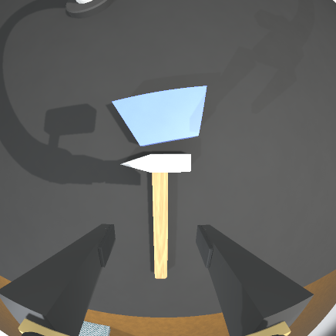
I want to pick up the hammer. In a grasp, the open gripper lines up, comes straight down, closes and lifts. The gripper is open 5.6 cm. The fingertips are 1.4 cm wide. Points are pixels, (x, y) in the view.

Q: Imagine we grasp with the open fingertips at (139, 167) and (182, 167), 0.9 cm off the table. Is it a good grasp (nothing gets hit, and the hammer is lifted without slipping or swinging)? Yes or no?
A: No
